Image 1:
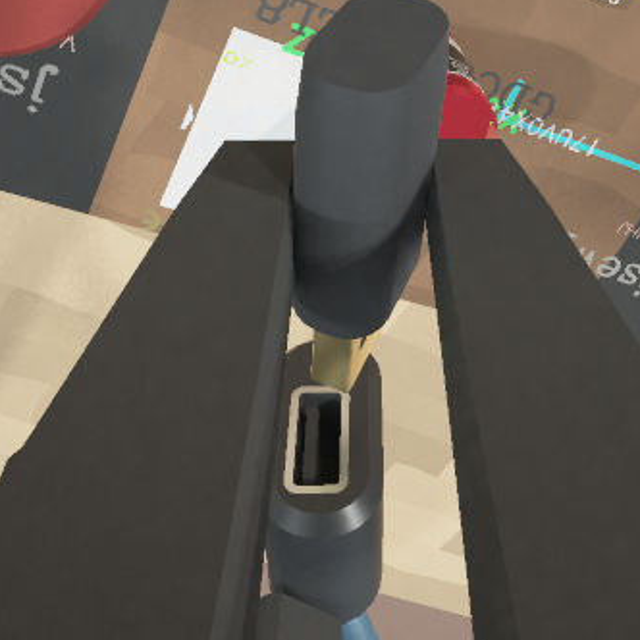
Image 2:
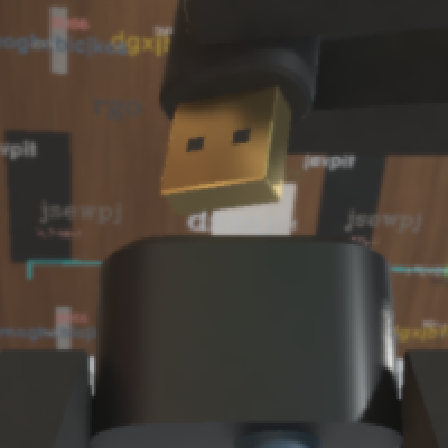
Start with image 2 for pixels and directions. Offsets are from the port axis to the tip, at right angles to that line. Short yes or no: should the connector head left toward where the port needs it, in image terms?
No
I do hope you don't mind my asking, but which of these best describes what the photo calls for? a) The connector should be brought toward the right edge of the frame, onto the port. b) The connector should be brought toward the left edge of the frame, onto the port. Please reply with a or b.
a
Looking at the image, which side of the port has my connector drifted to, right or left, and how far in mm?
Left, 5.2 mm
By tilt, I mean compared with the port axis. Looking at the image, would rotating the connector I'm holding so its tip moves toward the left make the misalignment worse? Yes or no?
Yes
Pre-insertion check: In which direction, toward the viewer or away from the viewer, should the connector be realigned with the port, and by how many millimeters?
Toward the viewer, 3.7 mm
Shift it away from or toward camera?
Toward
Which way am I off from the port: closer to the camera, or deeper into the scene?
Deeper into the scene.
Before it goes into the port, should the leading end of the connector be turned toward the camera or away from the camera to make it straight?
away
